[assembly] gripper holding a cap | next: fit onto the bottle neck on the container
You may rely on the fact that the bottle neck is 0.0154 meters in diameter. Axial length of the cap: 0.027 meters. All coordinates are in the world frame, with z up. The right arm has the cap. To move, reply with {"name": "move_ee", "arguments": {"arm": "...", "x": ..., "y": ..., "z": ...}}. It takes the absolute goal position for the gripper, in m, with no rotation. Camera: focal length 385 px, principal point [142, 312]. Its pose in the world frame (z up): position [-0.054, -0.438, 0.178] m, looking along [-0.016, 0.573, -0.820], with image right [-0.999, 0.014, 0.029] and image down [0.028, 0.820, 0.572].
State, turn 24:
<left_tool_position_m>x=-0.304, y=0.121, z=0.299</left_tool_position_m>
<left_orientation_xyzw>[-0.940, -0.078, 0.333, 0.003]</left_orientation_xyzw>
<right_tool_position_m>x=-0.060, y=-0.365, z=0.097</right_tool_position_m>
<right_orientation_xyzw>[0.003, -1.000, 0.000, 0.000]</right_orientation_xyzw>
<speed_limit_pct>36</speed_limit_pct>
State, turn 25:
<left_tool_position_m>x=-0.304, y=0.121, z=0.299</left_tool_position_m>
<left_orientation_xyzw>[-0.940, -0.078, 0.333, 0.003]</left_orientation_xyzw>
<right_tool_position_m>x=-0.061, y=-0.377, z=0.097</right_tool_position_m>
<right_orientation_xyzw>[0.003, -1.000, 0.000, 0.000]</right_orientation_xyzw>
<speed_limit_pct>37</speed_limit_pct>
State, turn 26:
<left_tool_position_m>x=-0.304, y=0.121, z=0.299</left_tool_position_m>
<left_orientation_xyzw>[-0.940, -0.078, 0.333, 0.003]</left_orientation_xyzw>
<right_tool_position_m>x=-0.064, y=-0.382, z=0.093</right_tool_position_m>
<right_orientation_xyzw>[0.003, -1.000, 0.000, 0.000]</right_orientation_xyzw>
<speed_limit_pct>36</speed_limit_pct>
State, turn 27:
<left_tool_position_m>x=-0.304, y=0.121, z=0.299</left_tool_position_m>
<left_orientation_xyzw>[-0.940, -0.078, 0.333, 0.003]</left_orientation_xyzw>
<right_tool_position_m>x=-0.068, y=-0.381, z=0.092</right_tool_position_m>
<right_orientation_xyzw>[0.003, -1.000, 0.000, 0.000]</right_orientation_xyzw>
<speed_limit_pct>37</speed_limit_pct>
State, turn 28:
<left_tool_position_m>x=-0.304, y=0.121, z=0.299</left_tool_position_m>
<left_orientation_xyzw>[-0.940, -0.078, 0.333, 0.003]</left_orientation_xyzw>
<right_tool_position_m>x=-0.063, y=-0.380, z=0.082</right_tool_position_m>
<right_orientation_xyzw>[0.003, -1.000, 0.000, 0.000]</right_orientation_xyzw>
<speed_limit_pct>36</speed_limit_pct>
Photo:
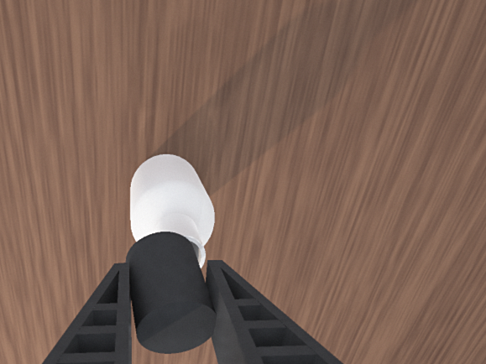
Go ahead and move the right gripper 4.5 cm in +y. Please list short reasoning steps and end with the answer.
Now at x=-0.063, y=-0.380, z=0.082
Move by x=0.000, y=0.045, z=0.000
x: -0.063 + 0.000 = -0.063
y: -0.380 + 0.045 = -0.335
z: 0.082 + 0.000 = 0.082
Answer: {"name": "move_ee", "arguments": {"arm": "right", "x": -0.063, "y": -0.335, "z": 0.082}}
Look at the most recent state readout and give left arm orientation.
[-0.940, -0.078, 0.333, 0.003]
